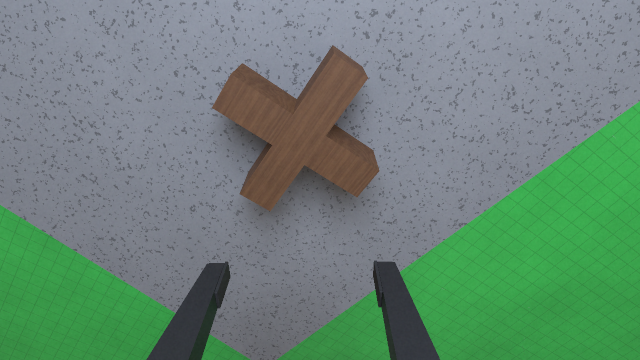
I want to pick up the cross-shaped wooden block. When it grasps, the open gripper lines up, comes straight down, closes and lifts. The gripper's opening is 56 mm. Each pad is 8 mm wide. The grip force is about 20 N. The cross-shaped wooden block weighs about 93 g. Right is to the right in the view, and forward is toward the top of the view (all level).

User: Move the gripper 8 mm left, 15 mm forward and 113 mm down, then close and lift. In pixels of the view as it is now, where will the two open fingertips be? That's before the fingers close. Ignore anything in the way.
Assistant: (254, 132) and (342, 131)

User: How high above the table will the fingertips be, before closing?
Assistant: 23 mm

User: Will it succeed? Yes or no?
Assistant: Yes
